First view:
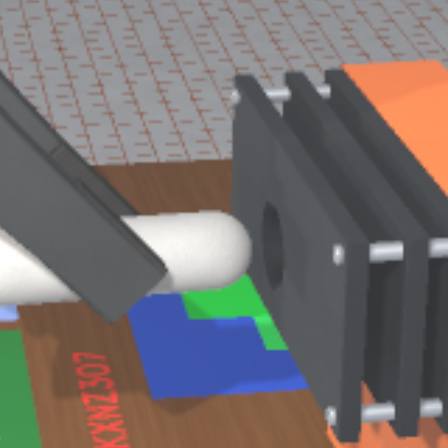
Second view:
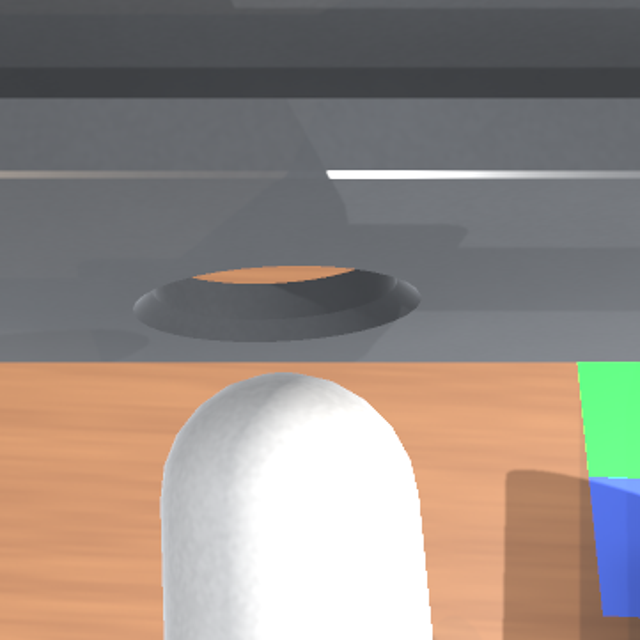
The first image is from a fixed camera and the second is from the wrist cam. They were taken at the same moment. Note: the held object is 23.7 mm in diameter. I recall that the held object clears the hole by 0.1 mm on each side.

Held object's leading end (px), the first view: (250, 247)
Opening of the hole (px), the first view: (272, 246)
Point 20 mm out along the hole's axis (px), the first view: (208, 250)
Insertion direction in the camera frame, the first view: [0.98, -0.07, 0.18]
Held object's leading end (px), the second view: (279, 377)
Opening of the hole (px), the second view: (274, 308)
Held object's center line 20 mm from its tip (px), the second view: (293, 594)
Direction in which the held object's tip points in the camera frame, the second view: [0.00, -0.94, 0.34]
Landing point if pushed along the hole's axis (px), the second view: (275, 308)
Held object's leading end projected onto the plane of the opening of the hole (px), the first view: (272, 246)
